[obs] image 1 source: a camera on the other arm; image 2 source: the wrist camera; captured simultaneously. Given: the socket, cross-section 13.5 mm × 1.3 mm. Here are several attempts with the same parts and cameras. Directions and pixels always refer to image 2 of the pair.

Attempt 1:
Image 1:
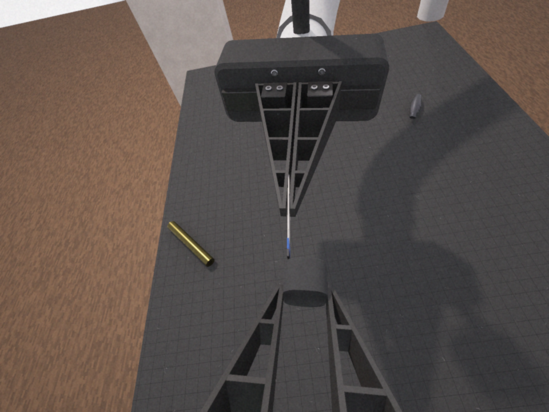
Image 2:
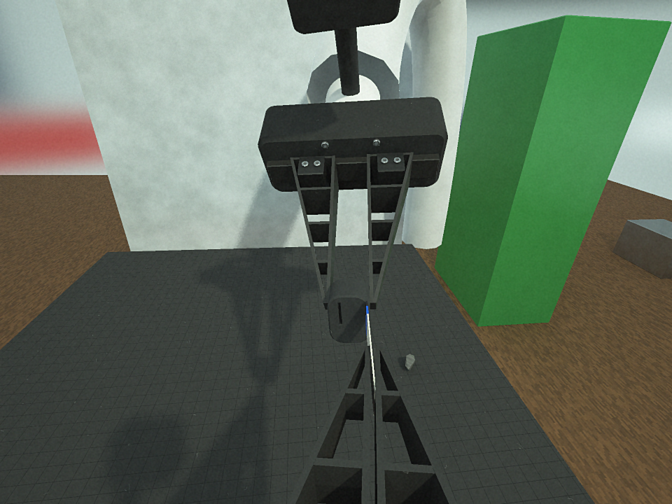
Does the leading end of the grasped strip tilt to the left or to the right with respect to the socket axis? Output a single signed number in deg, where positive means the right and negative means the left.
-3
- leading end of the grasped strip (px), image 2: (366, 311)

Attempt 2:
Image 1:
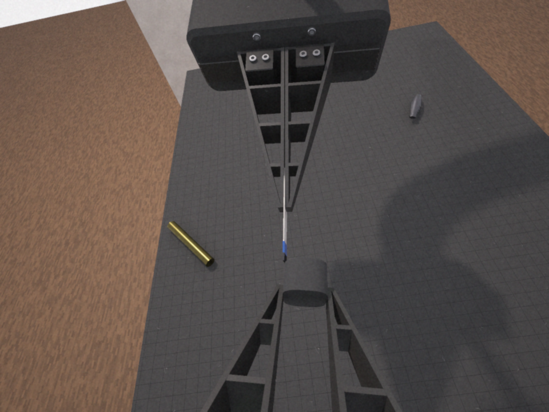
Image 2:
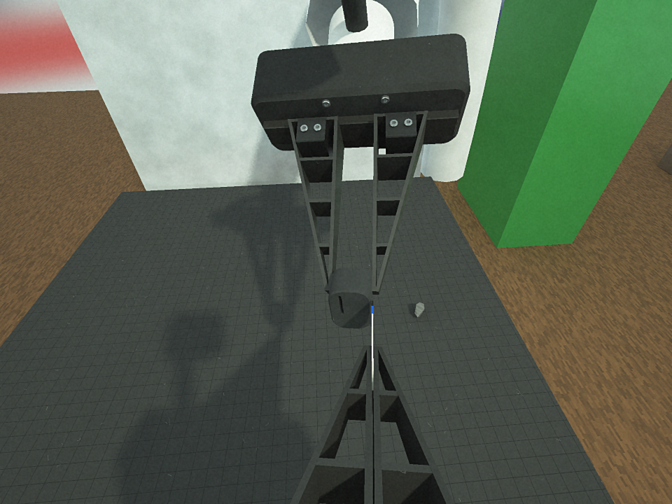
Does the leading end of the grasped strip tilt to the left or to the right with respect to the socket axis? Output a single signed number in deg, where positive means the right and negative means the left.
-1
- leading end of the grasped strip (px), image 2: (372, 311)

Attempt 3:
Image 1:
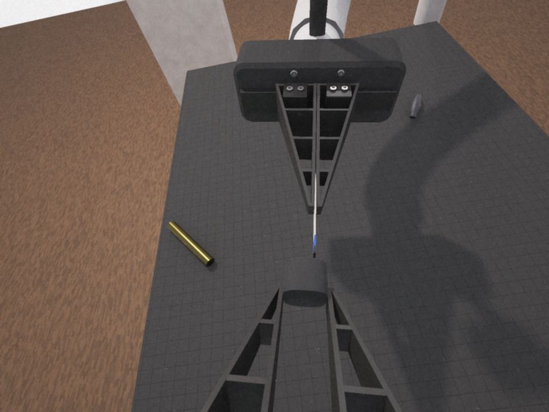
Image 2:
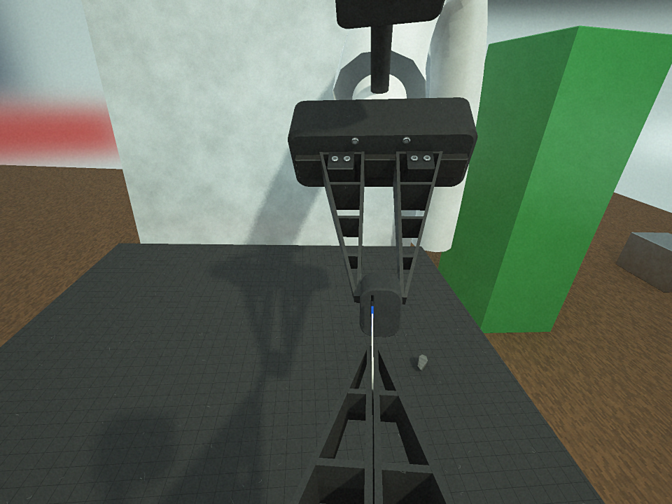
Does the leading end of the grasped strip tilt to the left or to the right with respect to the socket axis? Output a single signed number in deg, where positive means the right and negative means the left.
0
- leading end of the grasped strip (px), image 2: (372, 312)

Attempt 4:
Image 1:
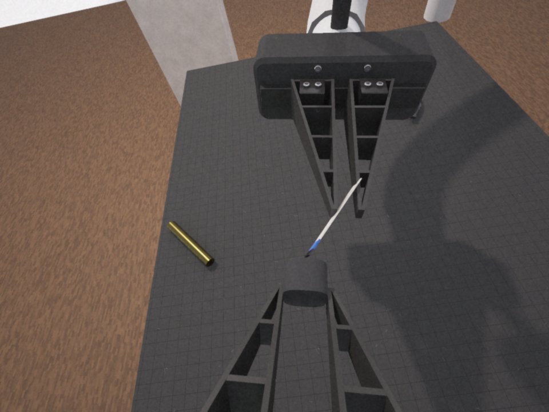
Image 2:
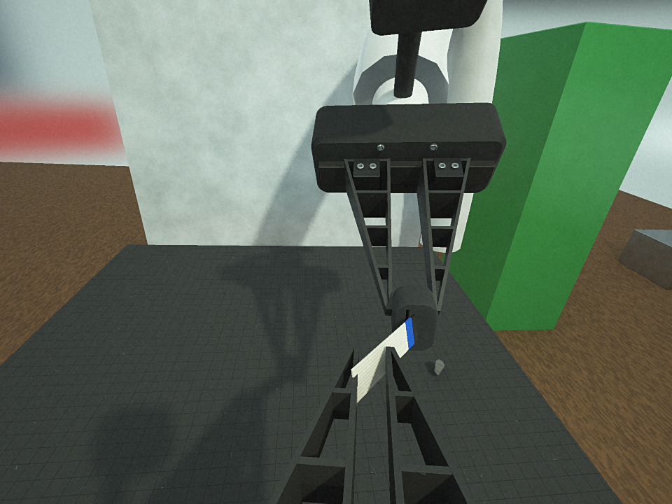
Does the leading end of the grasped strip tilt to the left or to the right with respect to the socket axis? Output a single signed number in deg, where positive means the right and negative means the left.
29
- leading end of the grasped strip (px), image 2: (415, 327)

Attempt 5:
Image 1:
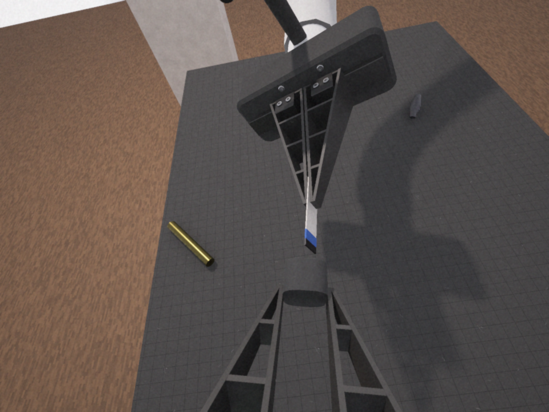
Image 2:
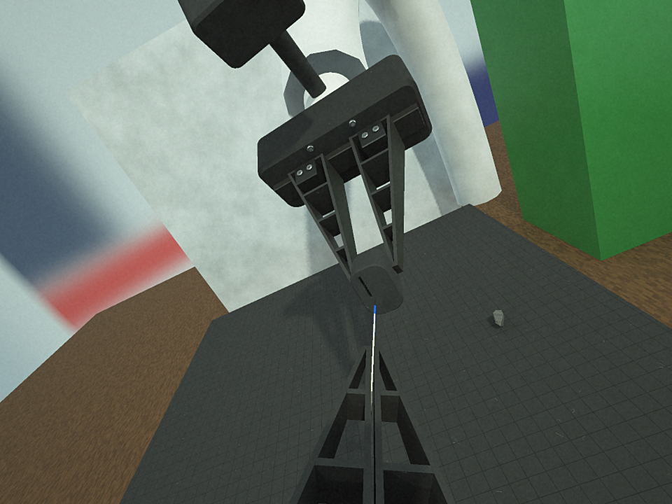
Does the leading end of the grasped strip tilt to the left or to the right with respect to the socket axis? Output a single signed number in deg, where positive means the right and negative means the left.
1
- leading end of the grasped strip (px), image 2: (374, 311)

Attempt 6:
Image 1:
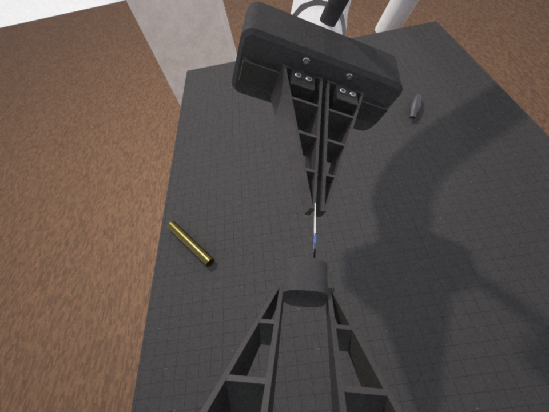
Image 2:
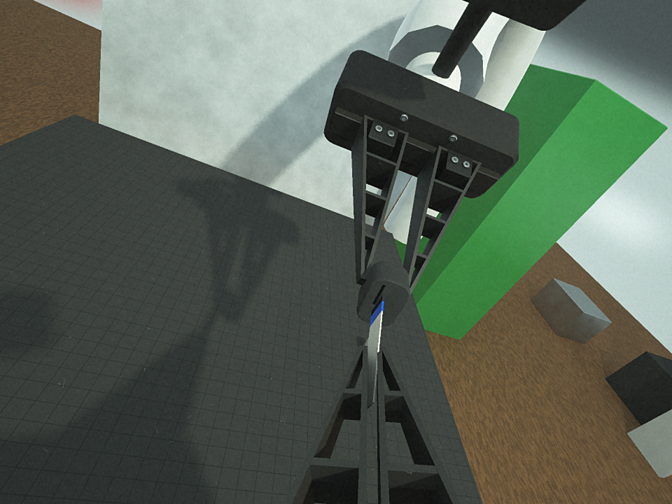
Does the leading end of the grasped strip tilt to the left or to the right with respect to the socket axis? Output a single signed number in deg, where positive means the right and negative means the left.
3
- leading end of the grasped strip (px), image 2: (377, 303)
